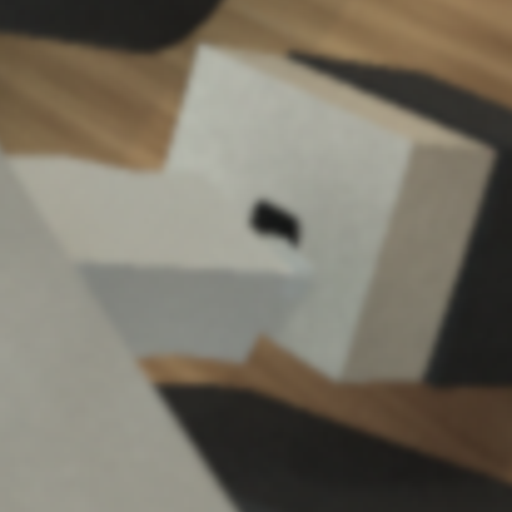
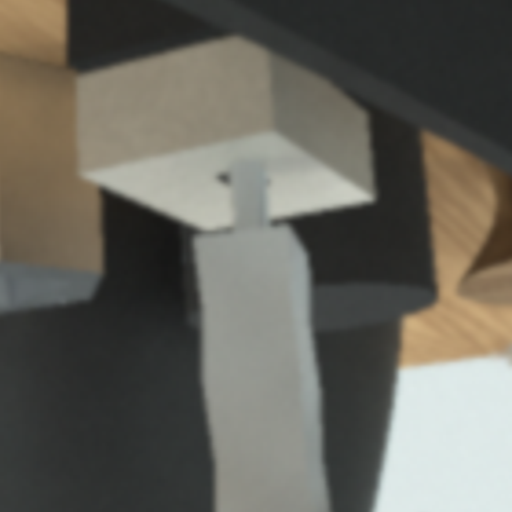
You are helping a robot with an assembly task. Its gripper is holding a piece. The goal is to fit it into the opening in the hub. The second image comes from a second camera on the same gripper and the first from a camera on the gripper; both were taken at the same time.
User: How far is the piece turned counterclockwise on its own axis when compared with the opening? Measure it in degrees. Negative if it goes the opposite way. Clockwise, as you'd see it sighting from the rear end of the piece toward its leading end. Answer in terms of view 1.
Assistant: -15
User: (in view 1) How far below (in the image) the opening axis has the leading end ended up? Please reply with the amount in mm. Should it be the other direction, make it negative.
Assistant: +2.4
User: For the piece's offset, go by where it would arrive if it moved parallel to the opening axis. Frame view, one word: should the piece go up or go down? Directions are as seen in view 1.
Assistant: up
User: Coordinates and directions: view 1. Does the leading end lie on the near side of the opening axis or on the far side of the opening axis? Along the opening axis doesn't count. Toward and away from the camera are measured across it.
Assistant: Near side
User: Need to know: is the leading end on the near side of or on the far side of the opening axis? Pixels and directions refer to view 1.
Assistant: Near side
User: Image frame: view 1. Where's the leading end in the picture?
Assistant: (292, 268)
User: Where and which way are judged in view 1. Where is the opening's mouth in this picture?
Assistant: (273, 230)
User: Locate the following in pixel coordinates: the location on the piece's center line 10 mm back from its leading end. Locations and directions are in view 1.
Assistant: (174, 262)
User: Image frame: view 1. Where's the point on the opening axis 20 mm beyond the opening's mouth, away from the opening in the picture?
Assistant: (26, 211)
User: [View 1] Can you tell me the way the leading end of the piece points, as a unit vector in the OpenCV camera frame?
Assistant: [0.81, 0.17, 0.56]
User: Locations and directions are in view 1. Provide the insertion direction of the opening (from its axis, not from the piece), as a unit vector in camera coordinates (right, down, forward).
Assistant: [0.81, 0.17, 0.56]
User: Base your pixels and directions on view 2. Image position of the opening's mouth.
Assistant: (243, 179)
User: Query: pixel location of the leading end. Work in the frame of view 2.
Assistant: (247, 169)
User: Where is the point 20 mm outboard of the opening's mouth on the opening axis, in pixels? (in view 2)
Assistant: (264, 432)
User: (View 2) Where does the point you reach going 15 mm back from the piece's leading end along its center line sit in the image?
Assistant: (262, 363)
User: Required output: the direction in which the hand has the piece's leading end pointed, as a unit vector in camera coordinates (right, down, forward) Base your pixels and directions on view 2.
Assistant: [-0.10, -0.99, 0.12]
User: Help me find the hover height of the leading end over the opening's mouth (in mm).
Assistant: 0.1
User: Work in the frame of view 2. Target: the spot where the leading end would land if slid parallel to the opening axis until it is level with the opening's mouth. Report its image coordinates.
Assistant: (247, 167)
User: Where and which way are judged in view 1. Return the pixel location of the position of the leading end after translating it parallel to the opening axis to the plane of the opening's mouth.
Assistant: (293, 268)
